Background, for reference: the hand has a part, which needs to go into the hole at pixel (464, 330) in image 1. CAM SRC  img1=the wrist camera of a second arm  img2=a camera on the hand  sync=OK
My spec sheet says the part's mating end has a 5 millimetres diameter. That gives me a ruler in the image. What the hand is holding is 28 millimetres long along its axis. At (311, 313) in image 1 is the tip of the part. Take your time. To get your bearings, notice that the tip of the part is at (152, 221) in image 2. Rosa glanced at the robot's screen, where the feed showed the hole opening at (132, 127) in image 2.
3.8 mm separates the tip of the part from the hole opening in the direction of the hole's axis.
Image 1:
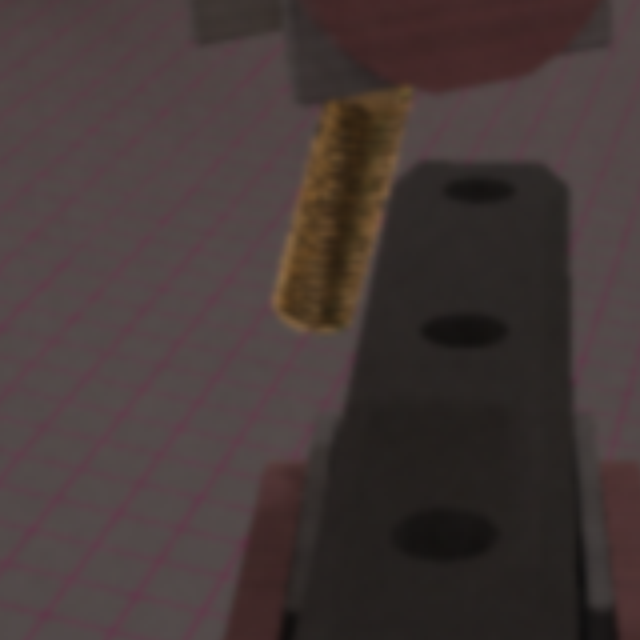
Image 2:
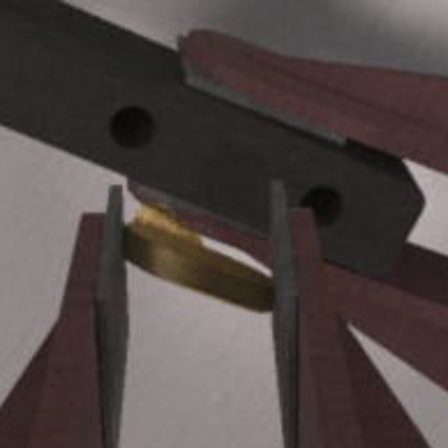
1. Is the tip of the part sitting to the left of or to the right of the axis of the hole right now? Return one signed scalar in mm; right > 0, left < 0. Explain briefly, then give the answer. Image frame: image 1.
Tip at (311, 313), hole at (464, 330)
Gap along the axis ≈ 3.8 mm
Pushed straight in, it lands at (313, 372)
Its miss has a component of 151.9 px left
Scale that way ≈ 16.22 px/mm
Offset = 151.9 / 16.22 = 9.4 mm
Final answer: -9.4

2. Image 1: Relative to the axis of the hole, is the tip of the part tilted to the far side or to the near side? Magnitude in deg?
far side, 7°

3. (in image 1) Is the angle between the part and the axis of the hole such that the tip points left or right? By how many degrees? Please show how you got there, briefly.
Tip at (311, 313)
10 mm back along its center line: (350, 166)
If it were straight, that would be at (307, 154)
The difference has a component of 42.8 px right
At about 17.23 px/mm, that's 42.8 / 17.23 = 2.5 mm
Its rear end leans asin(2.5 / 10) = 14° that way, so its tip points left
Final answer: left, 14°

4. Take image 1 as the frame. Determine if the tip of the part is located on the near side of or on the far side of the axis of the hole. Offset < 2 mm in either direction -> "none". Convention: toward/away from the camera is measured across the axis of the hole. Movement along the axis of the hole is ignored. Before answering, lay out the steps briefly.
Image 1: tip at (311, 313), hole at (464, 330)
Image 2: tip at (152, 221), hole at (132, 127)
Let g be the gap along the axis, d the offset away from image 1's camera, and s the offset to the right in image 1
s ≈ -9.4 mm
In image 1 it looks 1.0 mm out along the axis: 0.92 g + 0.39 d + 0.01 s = 1.0
In image 2 it looks 1.9 mm across the axis (right is positive): -0.92 d + 0.38 s = 1.9
Solving: g = 3.7 mm, d = -5.9 mm
Final answer: near side
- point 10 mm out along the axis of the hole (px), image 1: (464, 181)
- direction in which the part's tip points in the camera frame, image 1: [-0.25, 0.88, 0.39]
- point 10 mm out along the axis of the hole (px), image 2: (133, 158)
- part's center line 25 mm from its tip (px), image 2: (206, 275)
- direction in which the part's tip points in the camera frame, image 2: [-0.27, -0.06, 0.96]
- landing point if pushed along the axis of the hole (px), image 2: (151, 208)

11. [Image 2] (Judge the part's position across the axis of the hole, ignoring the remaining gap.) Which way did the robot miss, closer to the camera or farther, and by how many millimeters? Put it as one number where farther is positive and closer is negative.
+11.0 mm

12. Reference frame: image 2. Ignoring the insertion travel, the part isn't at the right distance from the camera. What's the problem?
It's too far from the camera.
